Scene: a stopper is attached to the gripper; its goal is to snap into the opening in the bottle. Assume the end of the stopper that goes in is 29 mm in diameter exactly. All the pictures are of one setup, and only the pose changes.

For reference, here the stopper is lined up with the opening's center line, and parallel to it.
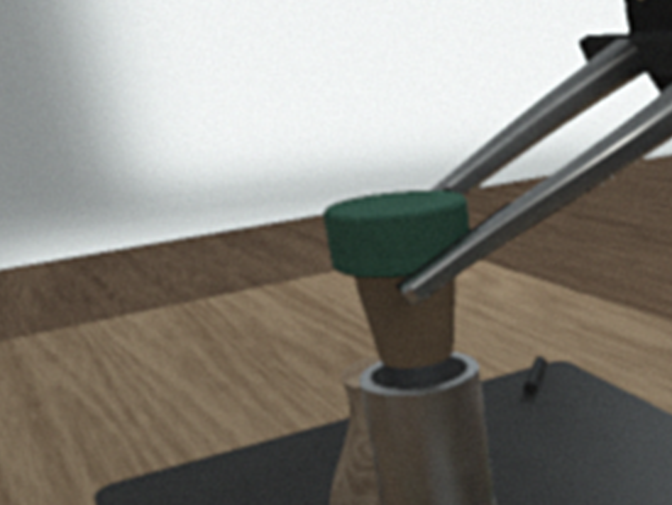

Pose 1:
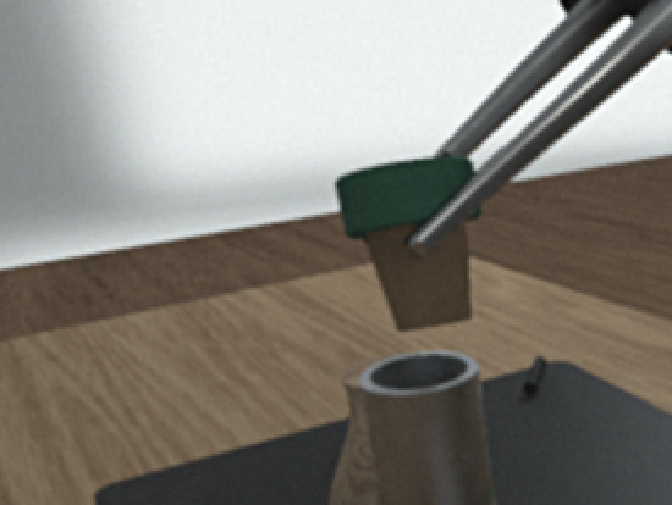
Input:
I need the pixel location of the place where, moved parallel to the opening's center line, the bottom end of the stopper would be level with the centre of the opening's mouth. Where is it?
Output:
(440, 369)
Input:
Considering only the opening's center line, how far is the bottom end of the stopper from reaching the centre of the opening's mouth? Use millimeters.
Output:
14.3 mm

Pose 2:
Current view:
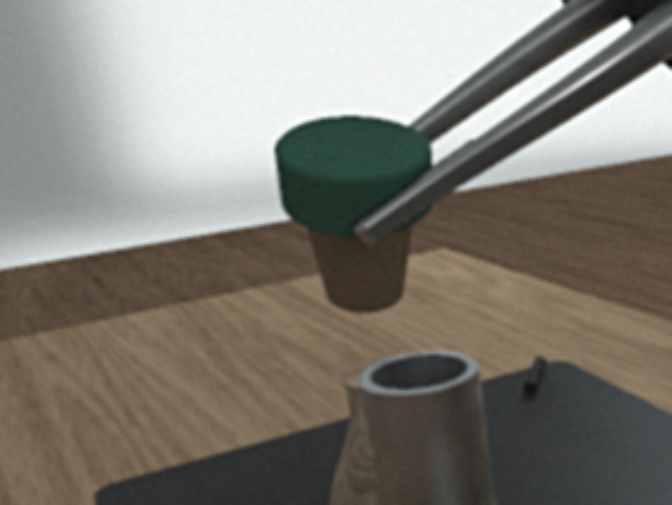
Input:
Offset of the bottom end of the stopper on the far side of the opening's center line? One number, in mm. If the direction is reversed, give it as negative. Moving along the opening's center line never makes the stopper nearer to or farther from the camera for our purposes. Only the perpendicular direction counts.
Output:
4.4
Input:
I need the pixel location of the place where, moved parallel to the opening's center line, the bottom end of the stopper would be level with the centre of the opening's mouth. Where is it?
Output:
(378, 371)
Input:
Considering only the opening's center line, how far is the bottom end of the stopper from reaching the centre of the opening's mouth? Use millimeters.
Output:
25.7 mm

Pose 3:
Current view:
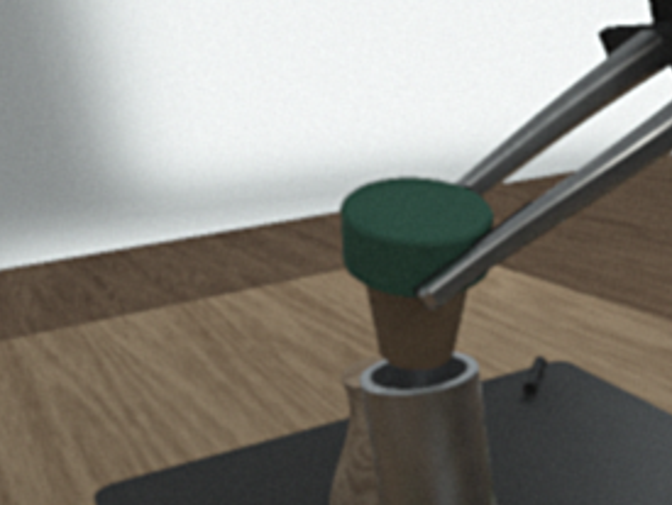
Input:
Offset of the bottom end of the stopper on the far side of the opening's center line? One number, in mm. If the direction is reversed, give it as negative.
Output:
-2.6
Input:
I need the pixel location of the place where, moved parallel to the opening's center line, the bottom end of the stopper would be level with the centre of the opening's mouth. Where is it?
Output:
(420, 374)
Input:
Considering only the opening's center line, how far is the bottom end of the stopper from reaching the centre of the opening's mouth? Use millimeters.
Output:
8.3 mm

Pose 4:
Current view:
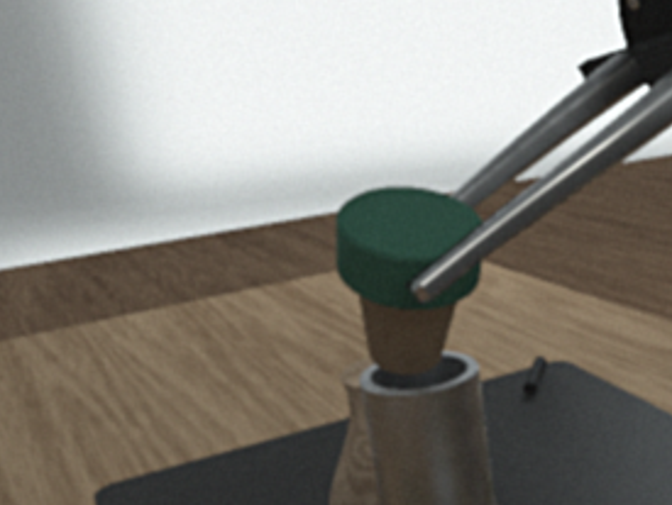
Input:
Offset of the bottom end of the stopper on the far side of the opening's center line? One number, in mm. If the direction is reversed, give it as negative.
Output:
5.0
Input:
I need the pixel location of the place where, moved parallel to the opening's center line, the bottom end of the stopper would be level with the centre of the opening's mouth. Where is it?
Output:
(407, 367)
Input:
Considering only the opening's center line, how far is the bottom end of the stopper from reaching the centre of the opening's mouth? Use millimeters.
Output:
5.1 mm

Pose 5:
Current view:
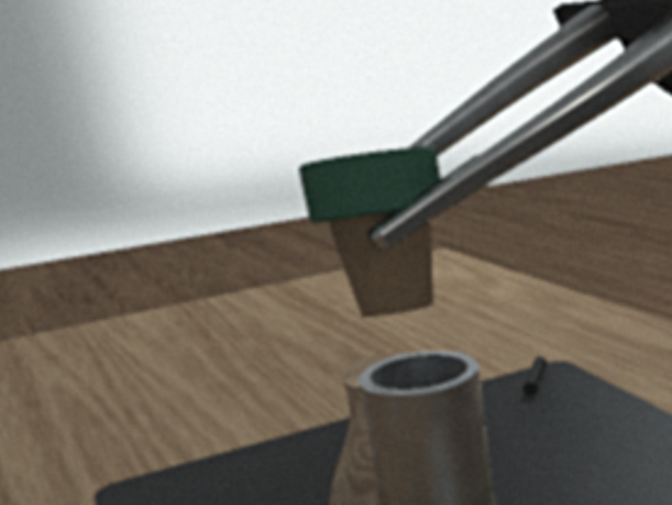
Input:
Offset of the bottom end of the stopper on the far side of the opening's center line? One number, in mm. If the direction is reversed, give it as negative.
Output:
10.0
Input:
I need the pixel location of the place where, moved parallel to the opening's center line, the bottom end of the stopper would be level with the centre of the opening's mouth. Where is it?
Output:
(405, 361)
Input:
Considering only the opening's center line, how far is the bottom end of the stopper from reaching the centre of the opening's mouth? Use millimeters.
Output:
17.3 mm

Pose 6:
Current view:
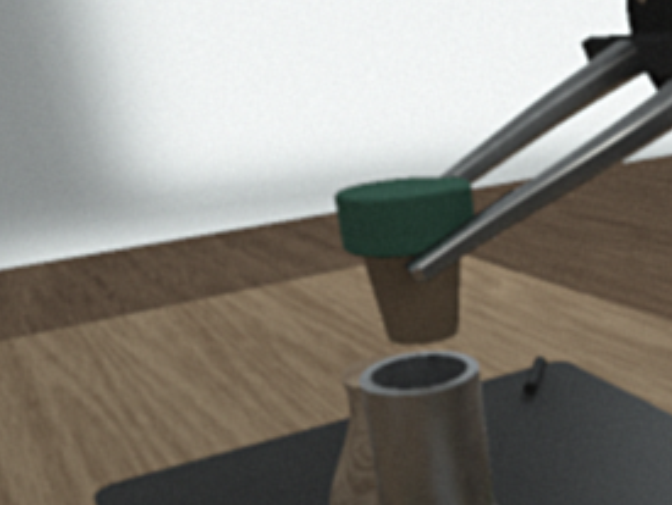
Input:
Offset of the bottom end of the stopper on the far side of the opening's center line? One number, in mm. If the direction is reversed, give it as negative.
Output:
13.4
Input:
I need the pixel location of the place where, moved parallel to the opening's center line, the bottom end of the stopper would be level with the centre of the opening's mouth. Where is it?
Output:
(426, 355)
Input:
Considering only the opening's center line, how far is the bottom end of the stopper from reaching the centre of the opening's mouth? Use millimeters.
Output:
7.5 mm

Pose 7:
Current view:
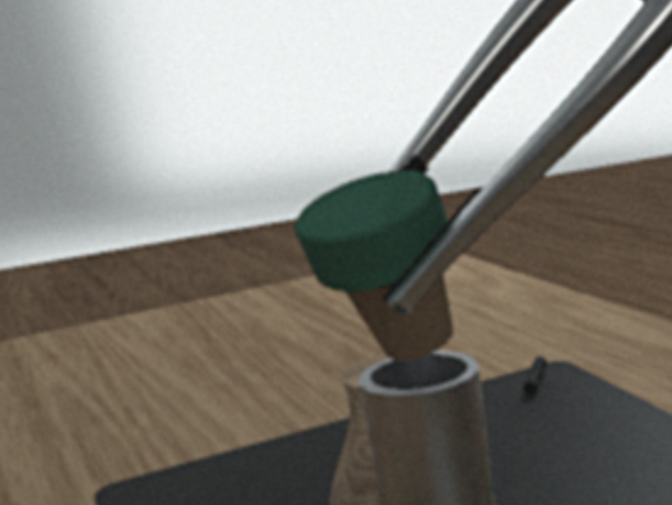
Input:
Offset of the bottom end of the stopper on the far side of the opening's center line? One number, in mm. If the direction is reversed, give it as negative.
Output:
2.6
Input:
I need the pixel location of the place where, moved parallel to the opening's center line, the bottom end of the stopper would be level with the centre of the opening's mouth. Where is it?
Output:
(422, 367)
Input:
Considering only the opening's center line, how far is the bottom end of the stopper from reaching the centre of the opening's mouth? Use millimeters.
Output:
9.6 mm
